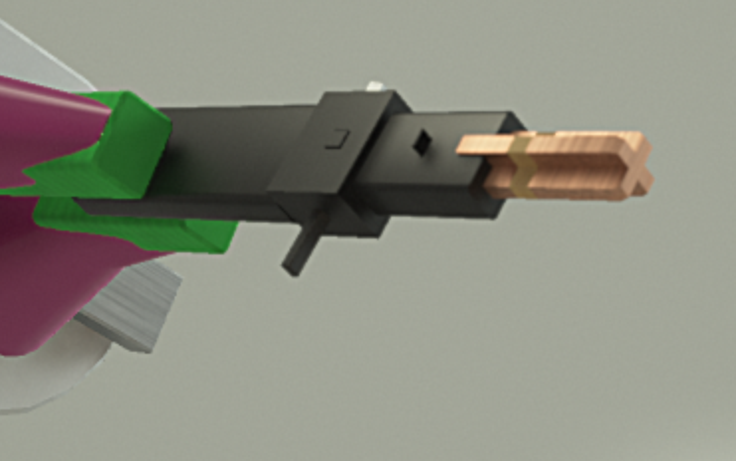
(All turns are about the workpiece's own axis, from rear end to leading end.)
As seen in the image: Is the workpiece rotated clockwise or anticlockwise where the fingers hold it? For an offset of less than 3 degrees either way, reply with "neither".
Clockwise
